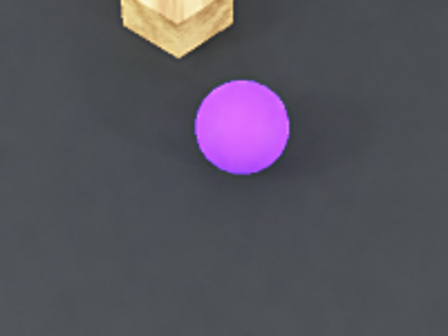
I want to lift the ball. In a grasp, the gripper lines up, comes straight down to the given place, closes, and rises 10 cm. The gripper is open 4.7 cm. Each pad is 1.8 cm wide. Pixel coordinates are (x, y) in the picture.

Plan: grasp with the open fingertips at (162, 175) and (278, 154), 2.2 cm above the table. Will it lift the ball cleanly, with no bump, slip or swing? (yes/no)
no
